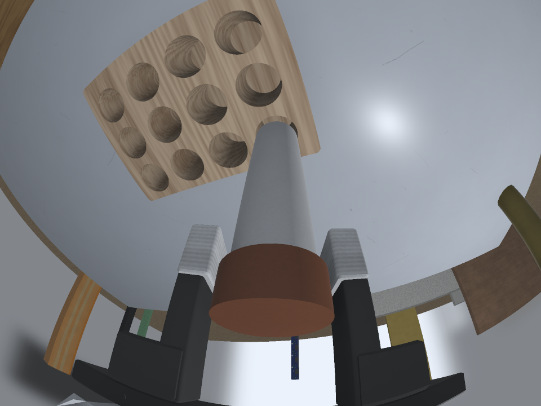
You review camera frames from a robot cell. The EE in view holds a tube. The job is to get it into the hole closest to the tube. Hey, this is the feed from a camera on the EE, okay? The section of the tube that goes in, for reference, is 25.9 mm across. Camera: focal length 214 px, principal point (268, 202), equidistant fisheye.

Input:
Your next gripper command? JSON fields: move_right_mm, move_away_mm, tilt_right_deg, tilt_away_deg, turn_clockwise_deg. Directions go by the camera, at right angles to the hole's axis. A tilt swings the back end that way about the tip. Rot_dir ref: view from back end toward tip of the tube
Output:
{"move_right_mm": 0.0, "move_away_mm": 0.4, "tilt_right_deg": 0, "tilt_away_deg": 0, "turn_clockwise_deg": 0}
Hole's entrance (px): (276, 135)
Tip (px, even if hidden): (276, 140)
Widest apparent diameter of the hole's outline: 42 px
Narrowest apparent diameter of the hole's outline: 39 px
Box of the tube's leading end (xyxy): [257, 122, 295, 156]
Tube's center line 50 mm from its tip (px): (275, 187)
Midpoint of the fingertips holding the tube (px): (273, 246)
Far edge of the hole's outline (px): (276, 154)
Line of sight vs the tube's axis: 23°
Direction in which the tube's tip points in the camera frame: [0.04, -0.64, 0.77]
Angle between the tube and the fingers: 2°
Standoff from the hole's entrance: 9 mm
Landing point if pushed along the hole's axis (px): (276, 135)
